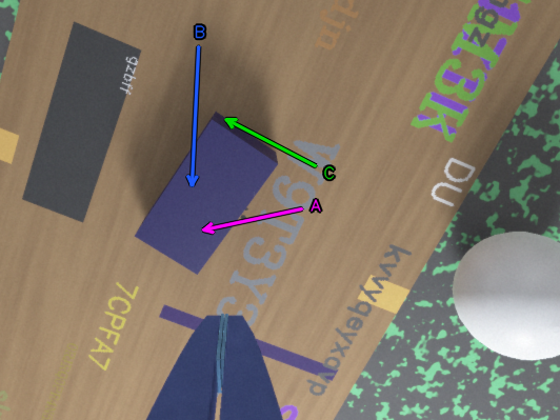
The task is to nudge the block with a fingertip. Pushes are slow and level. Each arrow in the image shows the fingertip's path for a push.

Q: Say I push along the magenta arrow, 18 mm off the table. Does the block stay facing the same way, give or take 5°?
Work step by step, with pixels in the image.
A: The push goes from (301, 209) to (203, 229).
In the image, it goes mostly left.
The center of mass is at (206, 193).
The push's line passes below the center of mass.
Pushing left, below the center of mass, turns it clockwise.
Answer: No
